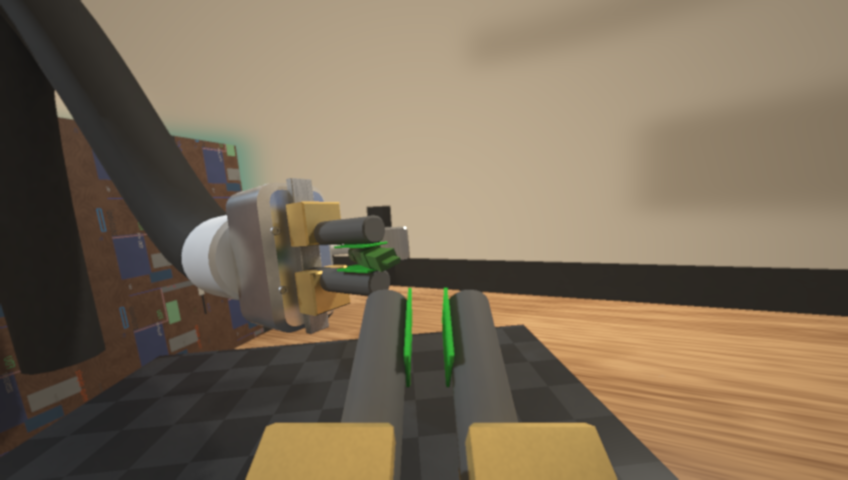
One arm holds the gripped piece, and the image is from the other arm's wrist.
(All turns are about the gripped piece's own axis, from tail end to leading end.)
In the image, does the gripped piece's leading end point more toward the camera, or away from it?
Toward
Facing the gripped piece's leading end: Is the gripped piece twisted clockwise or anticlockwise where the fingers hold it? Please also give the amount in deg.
Anticlockwise, 19°
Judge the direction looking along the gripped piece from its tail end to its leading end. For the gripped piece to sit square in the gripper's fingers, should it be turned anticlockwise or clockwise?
Anticlockwise
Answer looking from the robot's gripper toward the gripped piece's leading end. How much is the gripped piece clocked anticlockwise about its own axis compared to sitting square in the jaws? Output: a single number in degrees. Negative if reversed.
-19
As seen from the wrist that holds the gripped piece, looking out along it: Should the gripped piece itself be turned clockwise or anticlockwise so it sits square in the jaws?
Anticlockwise
